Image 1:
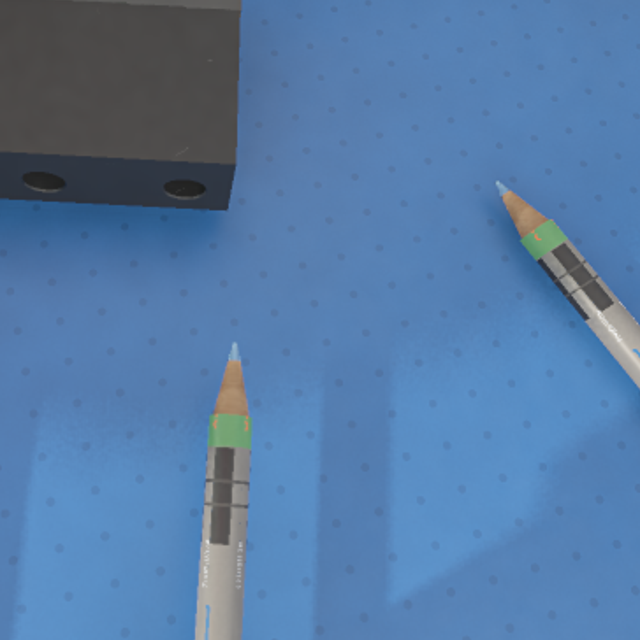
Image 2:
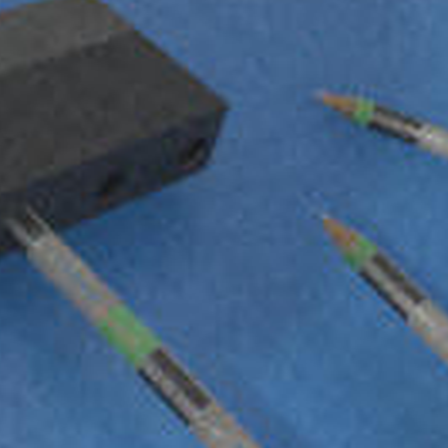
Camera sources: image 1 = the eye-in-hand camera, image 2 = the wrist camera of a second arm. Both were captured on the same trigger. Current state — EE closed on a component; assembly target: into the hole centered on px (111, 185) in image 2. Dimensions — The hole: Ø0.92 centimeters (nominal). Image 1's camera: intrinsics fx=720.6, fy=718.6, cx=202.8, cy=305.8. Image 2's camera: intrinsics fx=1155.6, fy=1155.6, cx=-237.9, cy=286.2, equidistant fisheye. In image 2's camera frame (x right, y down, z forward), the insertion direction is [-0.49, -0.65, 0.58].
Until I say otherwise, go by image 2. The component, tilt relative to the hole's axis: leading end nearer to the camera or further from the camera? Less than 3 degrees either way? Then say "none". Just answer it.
none
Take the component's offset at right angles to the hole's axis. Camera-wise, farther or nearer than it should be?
Farther
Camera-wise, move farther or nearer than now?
Nearer
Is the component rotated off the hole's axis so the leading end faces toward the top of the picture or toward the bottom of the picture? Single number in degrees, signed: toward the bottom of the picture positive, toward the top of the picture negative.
-1.7
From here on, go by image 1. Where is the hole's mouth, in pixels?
(43, 182)
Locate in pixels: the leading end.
(235, 343)
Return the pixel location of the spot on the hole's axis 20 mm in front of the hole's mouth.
(34, 268)
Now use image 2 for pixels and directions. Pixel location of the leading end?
(314, 210)
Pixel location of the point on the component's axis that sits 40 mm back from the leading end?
(421, 315)
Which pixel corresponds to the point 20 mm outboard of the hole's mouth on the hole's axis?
(163, 234)
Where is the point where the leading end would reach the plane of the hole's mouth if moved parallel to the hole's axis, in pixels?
(223, 131)
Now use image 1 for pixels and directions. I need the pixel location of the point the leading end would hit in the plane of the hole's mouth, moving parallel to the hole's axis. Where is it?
(239, 186)
